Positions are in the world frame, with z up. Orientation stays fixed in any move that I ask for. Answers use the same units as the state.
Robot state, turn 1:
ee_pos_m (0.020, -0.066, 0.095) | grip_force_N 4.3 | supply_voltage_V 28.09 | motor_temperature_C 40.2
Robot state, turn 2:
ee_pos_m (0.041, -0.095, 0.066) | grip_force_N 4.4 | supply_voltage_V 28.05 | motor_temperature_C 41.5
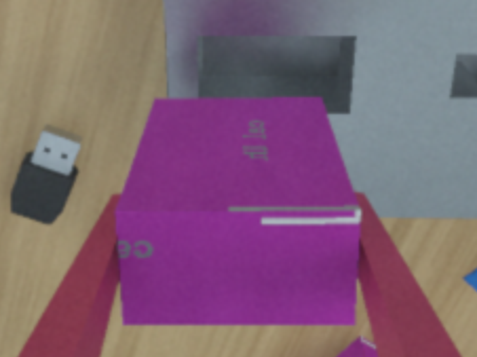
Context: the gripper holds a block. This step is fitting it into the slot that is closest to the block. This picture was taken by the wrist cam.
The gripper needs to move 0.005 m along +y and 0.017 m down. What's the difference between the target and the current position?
(0.000, 0.005, -0.017)
